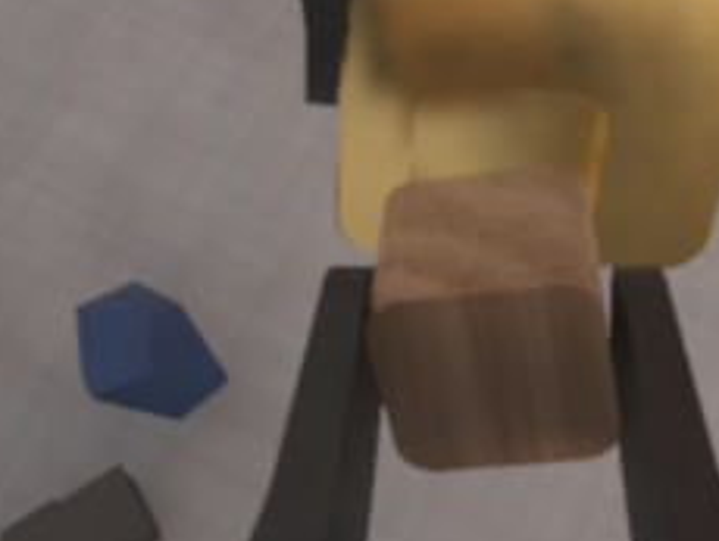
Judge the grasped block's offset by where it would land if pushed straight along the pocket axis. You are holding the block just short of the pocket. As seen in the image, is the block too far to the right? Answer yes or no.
No
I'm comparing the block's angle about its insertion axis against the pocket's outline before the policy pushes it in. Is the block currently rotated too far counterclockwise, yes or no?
Yes.
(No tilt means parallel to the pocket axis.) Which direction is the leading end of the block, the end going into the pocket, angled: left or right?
right
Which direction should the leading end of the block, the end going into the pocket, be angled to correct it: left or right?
left
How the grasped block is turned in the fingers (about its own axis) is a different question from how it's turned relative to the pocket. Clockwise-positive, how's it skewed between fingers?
-7°
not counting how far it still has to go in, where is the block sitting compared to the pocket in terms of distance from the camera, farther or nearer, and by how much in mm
nearer, 0.9 mm
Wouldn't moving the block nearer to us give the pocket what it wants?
No
